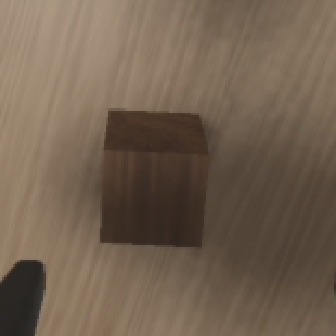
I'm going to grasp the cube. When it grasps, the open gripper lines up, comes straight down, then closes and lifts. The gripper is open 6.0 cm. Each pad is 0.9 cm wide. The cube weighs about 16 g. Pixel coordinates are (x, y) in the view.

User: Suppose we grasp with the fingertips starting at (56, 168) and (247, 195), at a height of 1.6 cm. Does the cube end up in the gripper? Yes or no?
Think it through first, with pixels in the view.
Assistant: Way in: clear.
The fingers overlap it by 1.4 cm from their tips.
Width at the pads: 3.0 cm
Once gripped, the pads press on it about 5° from head-on.
Weight: about 16 g
Center of mass: (152, 174), 0.2 cm horizontally from the middle of where it's gripped
The pads can hold that.
Answer: Yes
